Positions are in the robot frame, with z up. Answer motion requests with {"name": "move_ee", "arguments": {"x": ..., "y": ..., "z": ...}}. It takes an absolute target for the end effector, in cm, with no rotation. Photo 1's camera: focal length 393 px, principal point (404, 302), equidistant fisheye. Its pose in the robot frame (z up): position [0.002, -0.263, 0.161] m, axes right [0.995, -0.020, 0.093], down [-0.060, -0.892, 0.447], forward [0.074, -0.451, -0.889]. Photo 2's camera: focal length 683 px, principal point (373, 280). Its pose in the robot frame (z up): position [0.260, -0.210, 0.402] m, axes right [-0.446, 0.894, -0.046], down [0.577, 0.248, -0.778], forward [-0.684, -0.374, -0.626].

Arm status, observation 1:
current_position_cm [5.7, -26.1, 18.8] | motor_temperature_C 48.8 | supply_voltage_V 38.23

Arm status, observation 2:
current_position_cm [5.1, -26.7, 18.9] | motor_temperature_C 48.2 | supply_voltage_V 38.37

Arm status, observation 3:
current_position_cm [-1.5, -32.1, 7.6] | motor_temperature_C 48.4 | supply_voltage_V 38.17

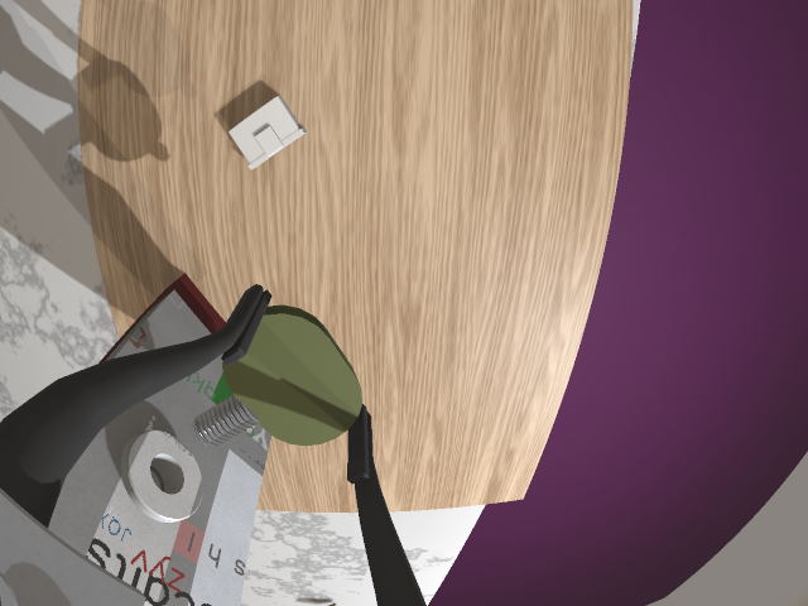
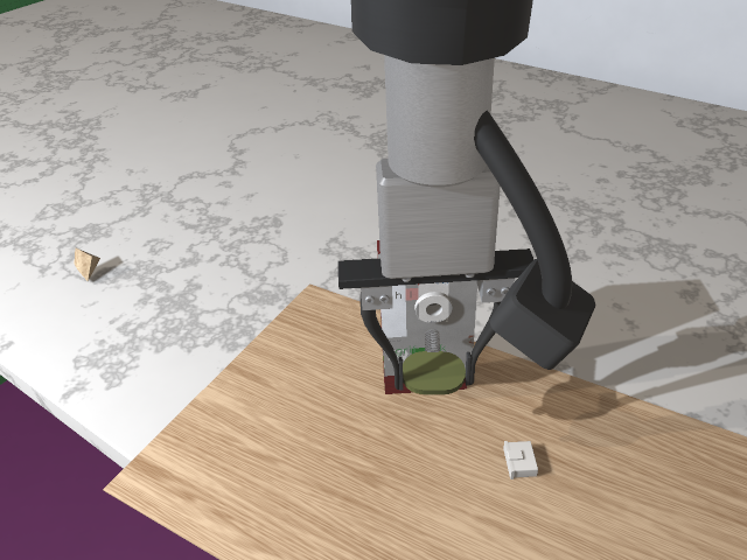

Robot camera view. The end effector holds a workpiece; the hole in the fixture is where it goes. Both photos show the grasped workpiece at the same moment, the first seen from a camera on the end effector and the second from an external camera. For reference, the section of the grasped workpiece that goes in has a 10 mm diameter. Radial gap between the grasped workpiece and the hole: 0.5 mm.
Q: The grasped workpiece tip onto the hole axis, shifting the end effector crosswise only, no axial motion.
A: {"name": "move_ee", "arguments": {"x": -1.6, "y": -31.9, "z": 9.0}}

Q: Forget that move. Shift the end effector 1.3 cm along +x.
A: {"name": "move_ee", "arguments": {"x": -0.2, "y": -32.1, "z": 7.6}}

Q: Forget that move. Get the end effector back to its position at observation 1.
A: {"name": "move_ee", "arguments": {"x": 5.7, "y": -26.1, "z": 18.8}}

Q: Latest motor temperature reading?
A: 48.4 C
